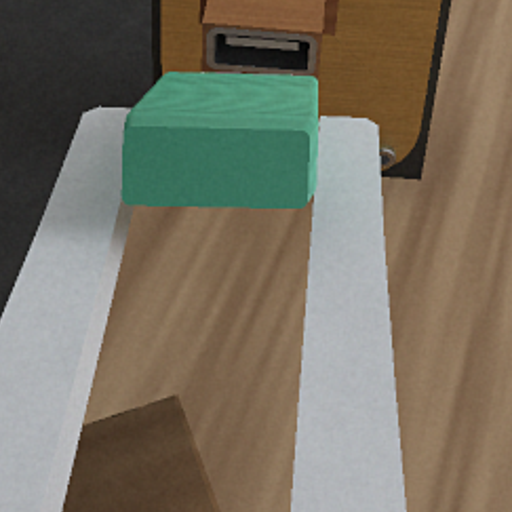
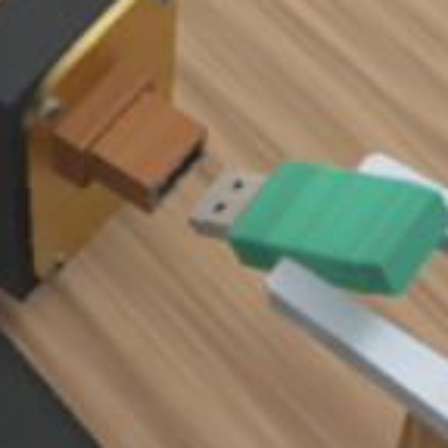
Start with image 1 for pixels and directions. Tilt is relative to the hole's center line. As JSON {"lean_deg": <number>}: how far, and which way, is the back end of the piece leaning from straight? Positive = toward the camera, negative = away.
{"lean_deg": 32}
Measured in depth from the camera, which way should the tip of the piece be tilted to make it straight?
Toward the camera
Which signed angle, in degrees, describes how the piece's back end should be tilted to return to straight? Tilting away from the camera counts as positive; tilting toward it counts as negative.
+32°
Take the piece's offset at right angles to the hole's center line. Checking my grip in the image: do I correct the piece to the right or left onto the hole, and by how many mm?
Right, 1.2 mm
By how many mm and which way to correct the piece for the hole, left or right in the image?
1.2 mm right
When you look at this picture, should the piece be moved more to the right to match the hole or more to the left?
right
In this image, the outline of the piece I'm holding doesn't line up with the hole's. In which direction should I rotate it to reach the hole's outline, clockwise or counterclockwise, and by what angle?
Clockwise, 3°.
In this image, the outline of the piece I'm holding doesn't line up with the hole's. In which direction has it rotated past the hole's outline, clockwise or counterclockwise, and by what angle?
Counterclockwise, 3°.
